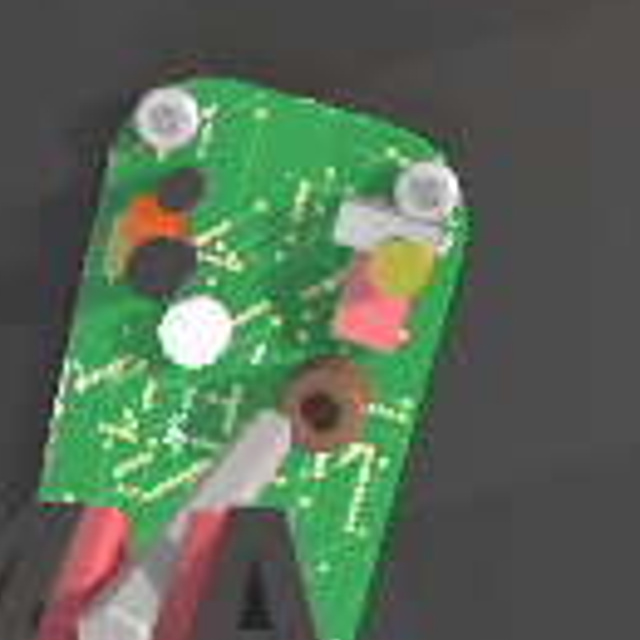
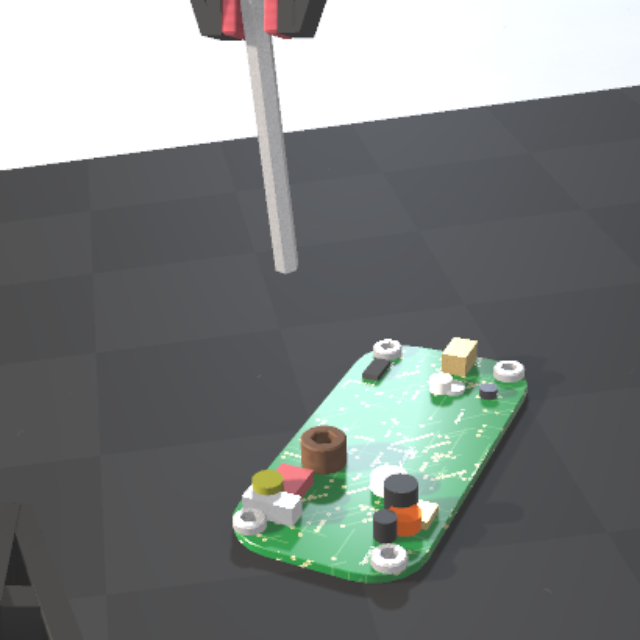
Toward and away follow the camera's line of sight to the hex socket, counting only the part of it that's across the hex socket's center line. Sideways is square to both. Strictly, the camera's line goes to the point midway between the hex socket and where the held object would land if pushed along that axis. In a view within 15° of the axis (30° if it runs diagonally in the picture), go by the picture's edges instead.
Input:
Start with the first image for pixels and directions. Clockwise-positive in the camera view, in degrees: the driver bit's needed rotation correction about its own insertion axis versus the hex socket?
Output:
16.5°
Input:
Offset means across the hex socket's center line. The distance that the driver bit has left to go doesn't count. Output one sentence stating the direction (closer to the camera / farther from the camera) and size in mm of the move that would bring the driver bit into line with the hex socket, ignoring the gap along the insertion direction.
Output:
Move it 12.4 mm farther from the camera.
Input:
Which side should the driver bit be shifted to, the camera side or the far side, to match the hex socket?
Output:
The far side, 12.4 mm.
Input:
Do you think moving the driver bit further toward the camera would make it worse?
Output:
Yes
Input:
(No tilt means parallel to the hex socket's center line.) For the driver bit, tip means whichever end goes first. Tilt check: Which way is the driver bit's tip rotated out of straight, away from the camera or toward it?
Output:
The tip is rotated 7.2° away from the camera.
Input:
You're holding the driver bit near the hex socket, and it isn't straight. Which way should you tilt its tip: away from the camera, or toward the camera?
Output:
toward
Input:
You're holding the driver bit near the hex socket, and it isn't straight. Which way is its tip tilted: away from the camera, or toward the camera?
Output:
away
